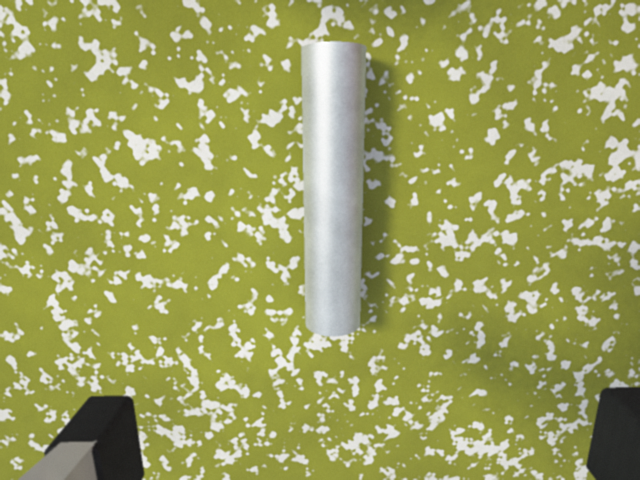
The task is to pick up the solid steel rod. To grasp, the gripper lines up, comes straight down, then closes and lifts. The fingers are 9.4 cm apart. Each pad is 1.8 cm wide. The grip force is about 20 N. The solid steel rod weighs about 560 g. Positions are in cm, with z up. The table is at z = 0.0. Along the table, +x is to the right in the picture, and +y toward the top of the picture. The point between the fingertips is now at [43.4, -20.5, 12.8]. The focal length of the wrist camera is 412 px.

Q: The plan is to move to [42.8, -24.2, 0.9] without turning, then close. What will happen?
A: It swings in the fingers, since they grip too far from its center of mass.
